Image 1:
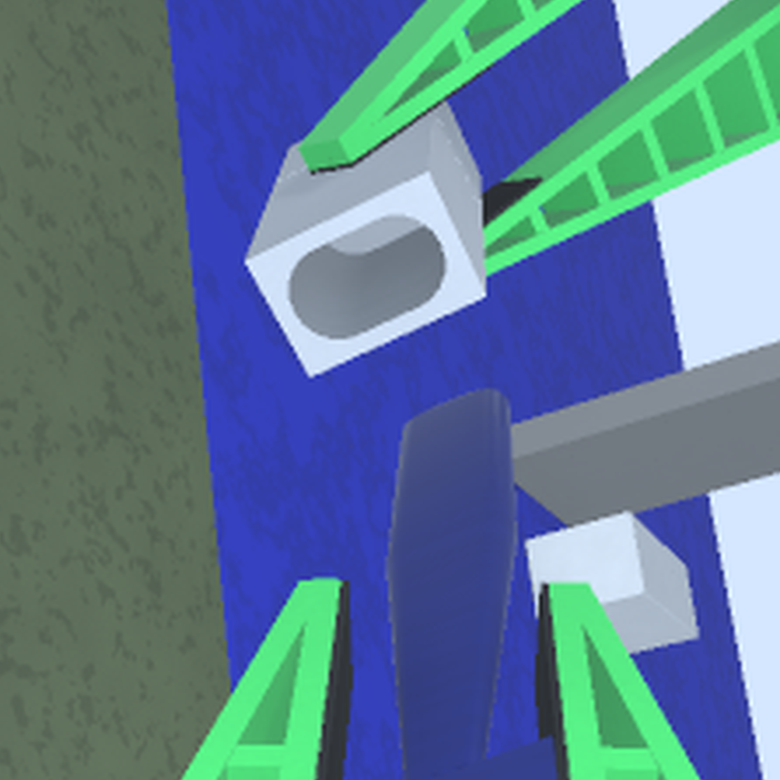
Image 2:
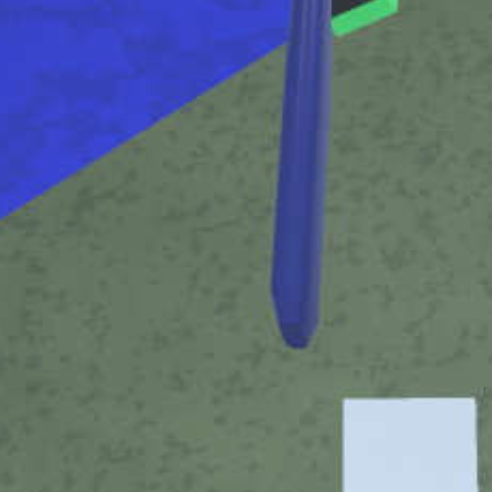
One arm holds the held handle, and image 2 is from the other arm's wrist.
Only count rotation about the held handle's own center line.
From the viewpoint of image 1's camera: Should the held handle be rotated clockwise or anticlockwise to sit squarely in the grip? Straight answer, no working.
Clockwise
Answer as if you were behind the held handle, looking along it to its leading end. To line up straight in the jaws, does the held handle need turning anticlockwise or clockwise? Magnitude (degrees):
24 degrees clockwise
